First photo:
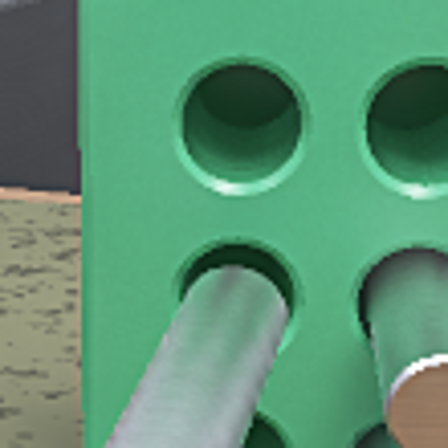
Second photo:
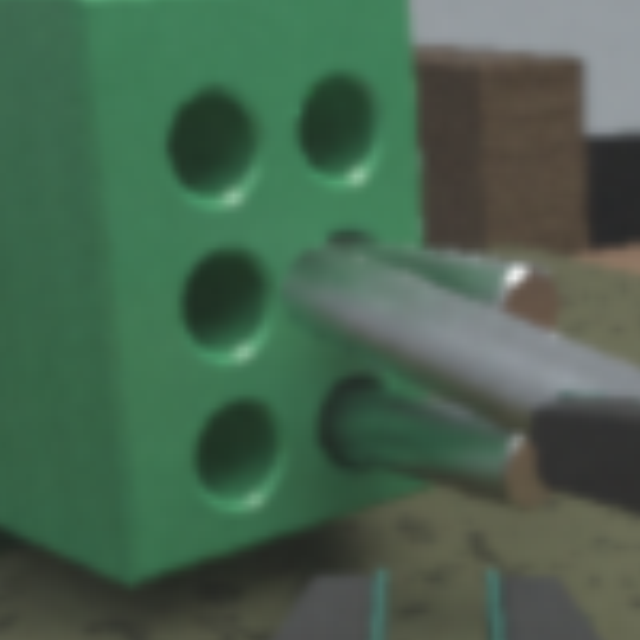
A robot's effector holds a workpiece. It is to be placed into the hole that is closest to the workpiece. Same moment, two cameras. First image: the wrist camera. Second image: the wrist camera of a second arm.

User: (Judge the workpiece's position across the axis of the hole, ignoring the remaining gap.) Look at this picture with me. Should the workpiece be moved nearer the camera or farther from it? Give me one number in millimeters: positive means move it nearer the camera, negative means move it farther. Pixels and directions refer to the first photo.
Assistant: -4.9 mm
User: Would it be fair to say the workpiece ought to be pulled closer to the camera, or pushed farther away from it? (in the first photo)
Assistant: pushed
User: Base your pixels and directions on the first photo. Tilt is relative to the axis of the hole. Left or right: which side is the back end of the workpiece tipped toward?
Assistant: Left
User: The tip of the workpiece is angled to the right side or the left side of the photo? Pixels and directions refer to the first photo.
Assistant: It is angled to the right side.
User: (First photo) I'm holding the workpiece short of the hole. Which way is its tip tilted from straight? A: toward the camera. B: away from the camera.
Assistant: A
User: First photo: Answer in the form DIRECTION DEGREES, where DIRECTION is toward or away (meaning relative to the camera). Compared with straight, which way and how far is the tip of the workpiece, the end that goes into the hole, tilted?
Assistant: toward 6
